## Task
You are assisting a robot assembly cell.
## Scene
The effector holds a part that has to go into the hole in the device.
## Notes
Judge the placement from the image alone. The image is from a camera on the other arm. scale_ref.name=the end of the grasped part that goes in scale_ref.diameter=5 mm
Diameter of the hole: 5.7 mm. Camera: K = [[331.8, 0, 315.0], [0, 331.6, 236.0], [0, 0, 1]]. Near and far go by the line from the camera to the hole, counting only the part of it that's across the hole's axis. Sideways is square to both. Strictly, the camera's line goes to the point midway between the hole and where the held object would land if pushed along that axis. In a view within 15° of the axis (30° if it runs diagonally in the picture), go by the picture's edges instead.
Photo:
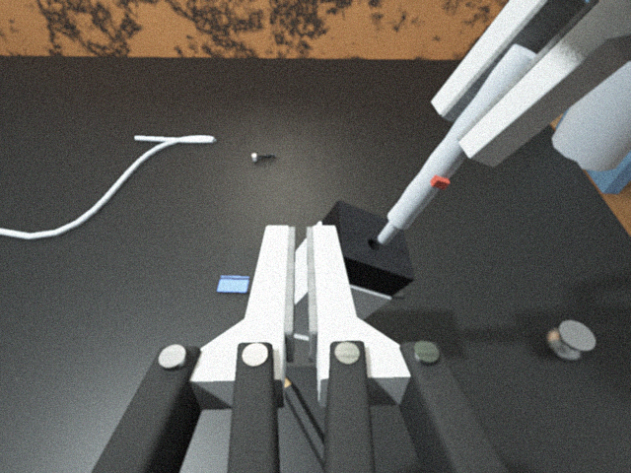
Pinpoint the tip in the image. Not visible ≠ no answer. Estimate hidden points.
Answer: [383, 240]
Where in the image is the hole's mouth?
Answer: [373, 244]
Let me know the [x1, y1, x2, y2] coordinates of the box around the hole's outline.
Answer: [367, 238, 379, 250]
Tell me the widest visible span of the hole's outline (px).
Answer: 14 px
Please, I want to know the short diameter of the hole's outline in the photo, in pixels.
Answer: 8 px
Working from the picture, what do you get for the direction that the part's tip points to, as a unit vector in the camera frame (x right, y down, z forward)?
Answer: [-0.32, 0.61, 0.73]
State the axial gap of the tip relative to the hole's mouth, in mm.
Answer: 3 mm
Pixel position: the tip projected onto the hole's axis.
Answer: [377, 240]
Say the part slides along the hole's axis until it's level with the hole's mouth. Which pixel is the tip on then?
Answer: [378, 244]
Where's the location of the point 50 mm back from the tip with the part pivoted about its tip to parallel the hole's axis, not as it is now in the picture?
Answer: [478, 149]
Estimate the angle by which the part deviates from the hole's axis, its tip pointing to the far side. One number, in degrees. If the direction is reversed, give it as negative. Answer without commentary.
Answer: 7
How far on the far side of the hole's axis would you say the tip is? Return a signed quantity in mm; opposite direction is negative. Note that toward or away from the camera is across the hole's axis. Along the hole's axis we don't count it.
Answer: 3
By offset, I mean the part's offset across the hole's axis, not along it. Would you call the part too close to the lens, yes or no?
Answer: No
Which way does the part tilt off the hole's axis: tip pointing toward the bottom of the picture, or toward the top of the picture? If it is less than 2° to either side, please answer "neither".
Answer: down
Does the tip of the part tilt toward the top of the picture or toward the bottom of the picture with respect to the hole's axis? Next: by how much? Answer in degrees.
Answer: down, 7°
